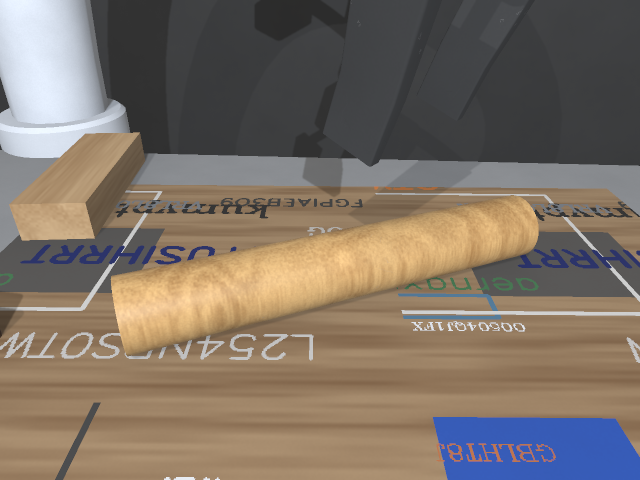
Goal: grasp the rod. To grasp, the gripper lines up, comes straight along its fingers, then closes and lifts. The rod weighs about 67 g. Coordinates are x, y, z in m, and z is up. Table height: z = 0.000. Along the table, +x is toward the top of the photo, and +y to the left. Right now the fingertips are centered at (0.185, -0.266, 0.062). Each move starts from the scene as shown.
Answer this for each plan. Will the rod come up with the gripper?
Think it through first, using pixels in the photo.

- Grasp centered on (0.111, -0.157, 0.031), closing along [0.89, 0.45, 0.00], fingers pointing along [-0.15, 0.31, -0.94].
Open fingertips: (77, 242) and (93, 355)
Their height above the table: 0.031 m
Way in: clear.
The fingers overlap it by 0.002 m from their tips.
They meet a corner or a slope.
That's too steep for friction to hold.
Answer: No.

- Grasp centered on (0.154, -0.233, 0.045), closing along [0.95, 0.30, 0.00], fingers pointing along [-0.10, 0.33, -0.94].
Open fingertips: (297, 162) and (351, 233)
Their height above the table: 0.045 m
Way in: clear.
Between the pads: nothing. They close 0.013 m short of it.
Answer: No.

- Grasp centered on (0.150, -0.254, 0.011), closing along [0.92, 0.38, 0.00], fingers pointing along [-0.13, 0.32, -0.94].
Open fingertips: (338, 234) and (413, 320)
Their height above the table: 0.011 m
Way in: clear.
The fingers overlap it by 0.022 m from their tips.
Width at the pads: 0.028 m
Once gripped, the pads press on it head-on.
Weight: about 67 g
Center of mass: (346, 263)
The pads can hold that.
Answer: Yes.
